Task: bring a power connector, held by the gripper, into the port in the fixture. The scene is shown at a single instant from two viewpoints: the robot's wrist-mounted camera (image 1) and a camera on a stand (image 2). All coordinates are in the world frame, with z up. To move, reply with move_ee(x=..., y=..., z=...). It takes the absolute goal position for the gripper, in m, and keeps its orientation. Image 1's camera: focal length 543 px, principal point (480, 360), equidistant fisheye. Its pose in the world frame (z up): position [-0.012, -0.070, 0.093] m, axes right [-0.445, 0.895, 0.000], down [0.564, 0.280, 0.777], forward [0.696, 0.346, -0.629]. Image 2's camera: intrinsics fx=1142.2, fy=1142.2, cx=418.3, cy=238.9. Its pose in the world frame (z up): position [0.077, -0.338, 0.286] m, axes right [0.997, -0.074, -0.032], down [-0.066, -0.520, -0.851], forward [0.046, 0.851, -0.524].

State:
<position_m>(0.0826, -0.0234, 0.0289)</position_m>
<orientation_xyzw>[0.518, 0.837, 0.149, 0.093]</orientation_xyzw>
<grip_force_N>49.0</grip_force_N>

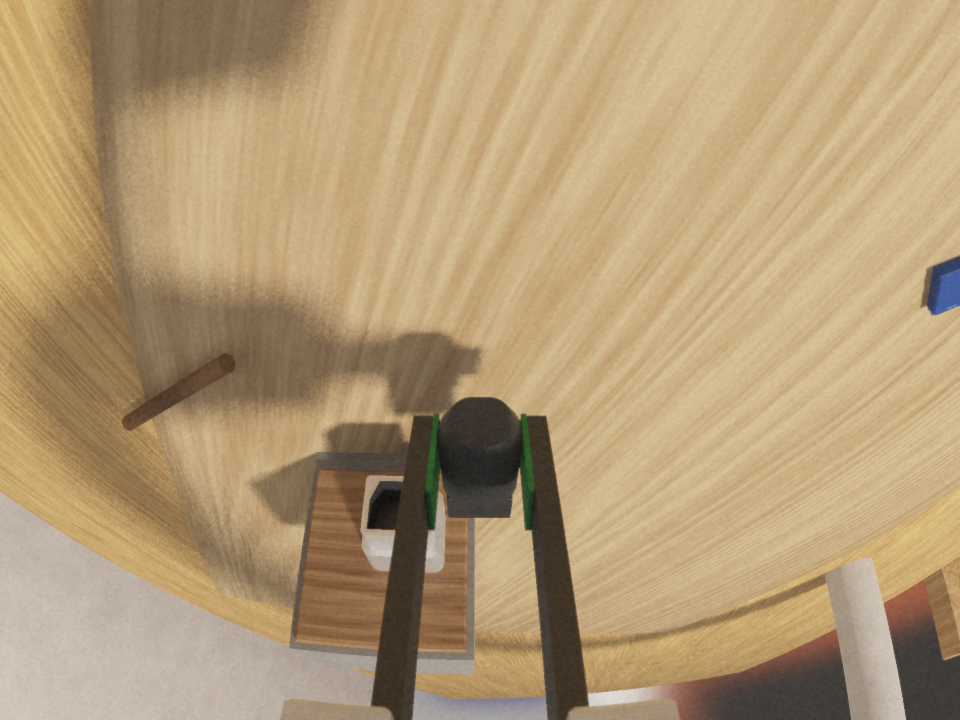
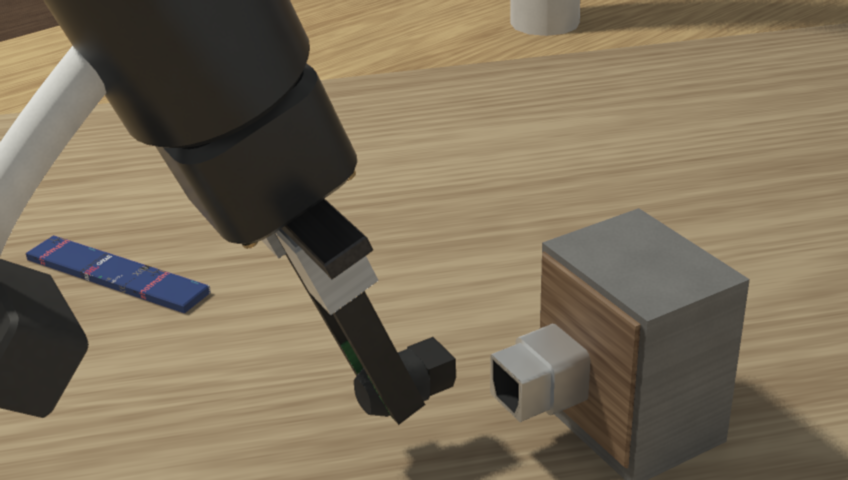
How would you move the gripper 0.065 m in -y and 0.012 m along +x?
move_ee(x=0.0946, y=-0.0884, z=0.0289)

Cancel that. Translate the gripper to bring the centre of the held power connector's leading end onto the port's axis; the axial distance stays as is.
move_ee(x=0.0926, y=-0.0436, z=0.0281)
